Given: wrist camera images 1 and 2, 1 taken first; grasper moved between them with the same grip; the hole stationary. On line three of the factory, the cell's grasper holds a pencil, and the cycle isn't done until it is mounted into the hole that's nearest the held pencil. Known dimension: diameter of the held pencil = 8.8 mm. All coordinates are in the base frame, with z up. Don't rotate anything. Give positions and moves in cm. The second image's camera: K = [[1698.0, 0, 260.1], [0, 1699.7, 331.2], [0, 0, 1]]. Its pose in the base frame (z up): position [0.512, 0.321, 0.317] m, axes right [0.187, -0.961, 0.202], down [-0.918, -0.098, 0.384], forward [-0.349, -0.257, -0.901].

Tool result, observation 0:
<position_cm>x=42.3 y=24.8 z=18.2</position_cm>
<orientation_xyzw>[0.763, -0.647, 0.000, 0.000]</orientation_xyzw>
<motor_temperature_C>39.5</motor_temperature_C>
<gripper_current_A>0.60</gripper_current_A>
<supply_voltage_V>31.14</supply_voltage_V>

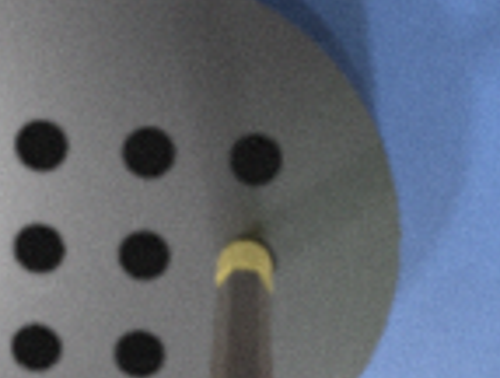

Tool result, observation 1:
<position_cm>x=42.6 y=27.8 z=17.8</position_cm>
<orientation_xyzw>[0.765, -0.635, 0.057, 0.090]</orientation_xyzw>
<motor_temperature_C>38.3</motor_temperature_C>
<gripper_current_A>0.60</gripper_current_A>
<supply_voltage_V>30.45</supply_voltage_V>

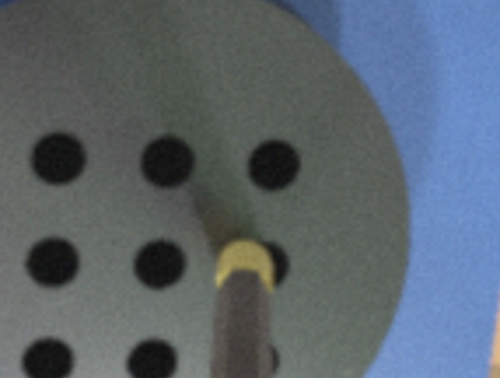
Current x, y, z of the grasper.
x=42.6 y=27.8 z=17.8

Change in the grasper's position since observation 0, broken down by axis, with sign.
x=0.3 y=3.0 z=-0.4
